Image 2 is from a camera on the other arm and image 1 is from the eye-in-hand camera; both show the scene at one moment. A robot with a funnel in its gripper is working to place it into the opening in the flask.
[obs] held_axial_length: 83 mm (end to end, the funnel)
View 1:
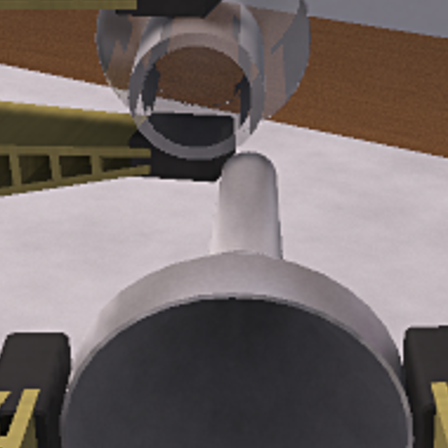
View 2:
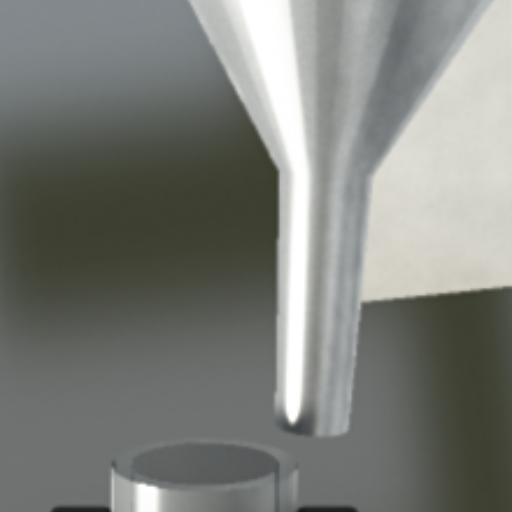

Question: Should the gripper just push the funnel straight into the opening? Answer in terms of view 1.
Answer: No. Tilt the funnel's rear end 2 degrees towards the camera, pivoting on its tip. Move the funnel 12 mm left and 16 mm towards the camera. Then push it straight in.
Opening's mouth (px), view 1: (196, 97)
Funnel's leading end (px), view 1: (249, 176)
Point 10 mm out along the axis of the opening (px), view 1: (194, 116)
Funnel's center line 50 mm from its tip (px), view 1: (242, 311)
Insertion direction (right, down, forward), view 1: [0.00, -0.38, 0.93]
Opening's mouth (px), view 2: (204, 462)
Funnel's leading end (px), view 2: (311, 426)
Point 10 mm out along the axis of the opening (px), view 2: (205, 400)
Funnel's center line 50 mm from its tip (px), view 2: (329, 120)
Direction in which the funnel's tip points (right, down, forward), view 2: [-0.04, 0.99, 0.16]
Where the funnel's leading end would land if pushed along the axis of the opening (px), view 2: (311, 446)
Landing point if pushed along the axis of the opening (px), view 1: (249, 169)
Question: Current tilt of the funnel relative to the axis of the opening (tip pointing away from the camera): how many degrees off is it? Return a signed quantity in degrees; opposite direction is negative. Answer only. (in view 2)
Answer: 1
